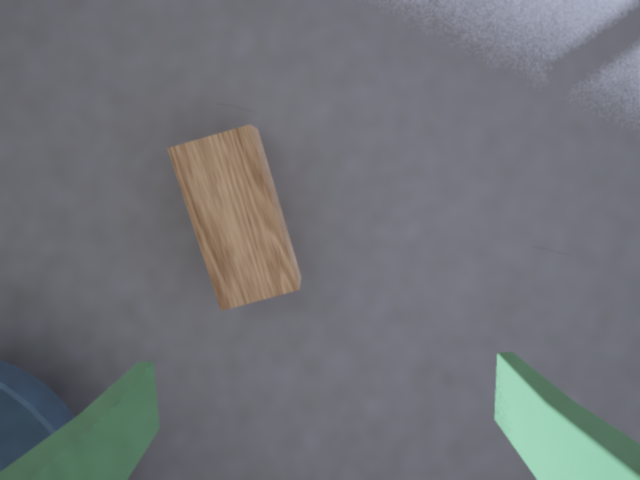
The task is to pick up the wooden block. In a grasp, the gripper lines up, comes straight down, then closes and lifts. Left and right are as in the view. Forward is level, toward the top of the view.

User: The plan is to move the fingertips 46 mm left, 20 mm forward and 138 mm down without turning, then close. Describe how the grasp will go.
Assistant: It's held firmly, and lifts cleanly.

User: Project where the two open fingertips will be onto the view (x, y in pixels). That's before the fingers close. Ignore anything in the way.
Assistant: [165, 233] and [315, 229]
